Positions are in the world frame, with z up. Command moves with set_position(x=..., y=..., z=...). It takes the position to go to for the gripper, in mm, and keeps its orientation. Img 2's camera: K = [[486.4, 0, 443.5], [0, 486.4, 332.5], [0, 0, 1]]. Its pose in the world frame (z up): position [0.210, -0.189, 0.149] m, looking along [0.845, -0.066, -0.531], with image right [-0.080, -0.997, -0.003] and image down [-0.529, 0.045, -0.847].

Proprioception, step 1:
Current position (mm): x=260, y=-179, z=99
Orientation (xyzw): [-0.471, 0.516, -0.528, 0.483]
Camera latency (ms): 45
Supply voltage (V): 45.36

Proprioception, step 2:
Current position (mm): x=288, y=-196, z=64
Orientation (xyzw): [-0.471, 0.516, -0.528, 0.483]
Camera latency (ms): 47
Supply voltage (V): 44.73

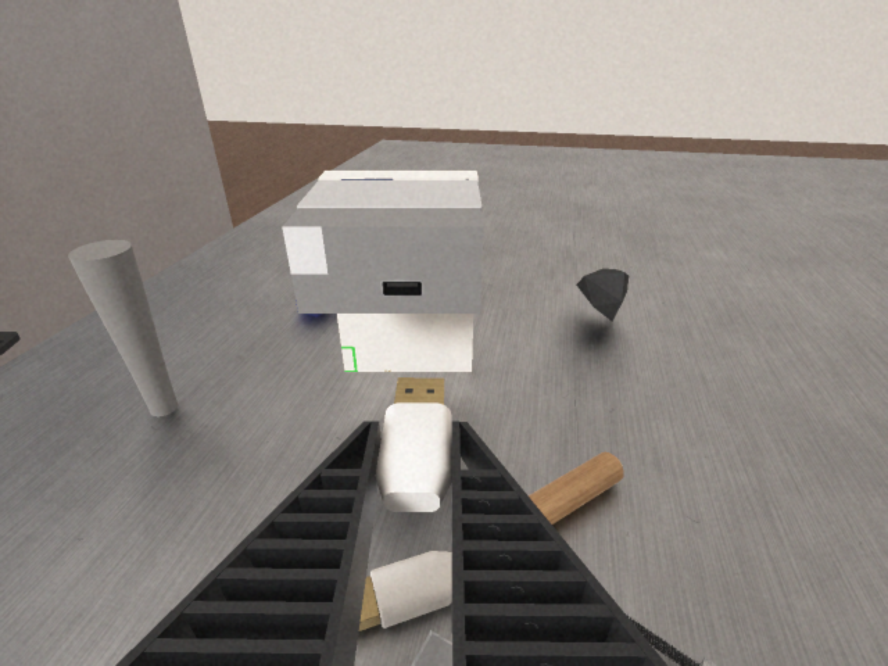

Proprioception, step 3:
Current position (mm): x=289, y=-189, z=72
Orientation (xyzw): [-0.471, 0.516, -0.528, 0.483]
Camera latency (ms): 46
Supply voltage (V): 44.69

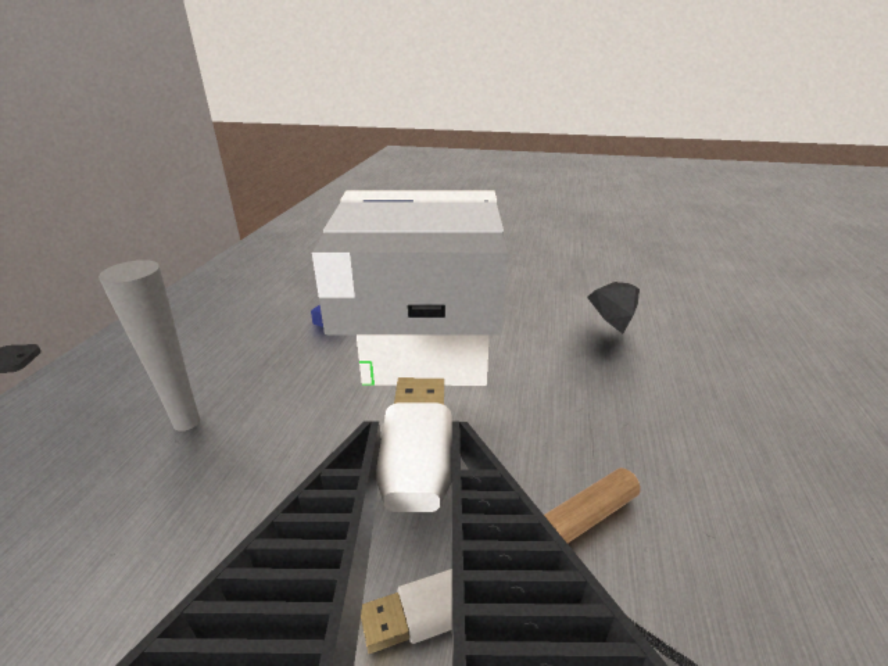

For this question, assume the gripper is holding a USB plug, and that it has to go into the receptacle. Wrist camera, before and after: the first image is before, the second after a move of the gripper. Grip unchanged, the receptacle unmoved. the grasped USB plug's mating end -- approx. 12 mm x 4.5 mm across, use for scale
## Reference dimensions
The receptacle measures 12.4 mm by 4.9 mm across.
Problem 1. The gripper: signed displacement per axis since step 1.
x=29, y=-10, z=-27
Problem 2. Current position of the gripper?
x=289, y=-189, z=72
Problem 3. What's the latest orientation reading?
[-0.471, 0.516, -0.528, 0.483]
